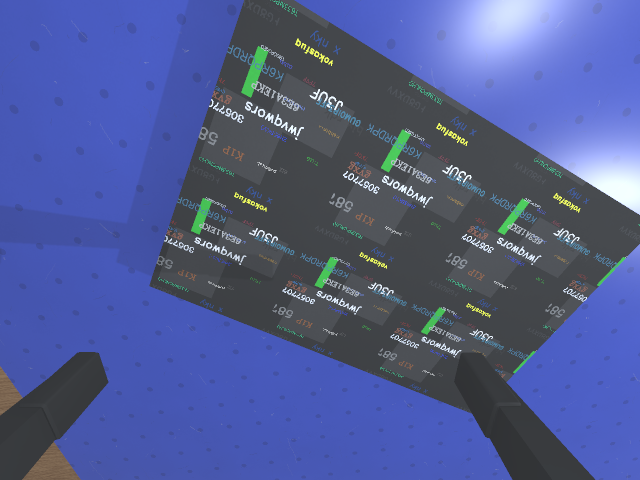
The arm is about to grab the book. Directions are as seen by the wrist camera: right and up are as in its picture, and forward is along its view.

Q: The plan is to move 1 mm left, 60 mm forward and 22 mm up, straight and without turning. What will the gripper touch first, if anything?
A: The book

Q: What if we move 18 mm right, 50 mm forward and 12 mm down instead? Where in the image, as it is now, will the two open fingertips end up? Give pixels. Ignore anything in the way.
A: (224, 343) and (441, 344)

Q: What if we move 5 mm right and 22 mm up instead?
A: (123, 292) and (474, 293)

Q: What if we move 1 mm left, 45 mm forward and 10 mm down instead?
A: (179, 344) and (405, 344)
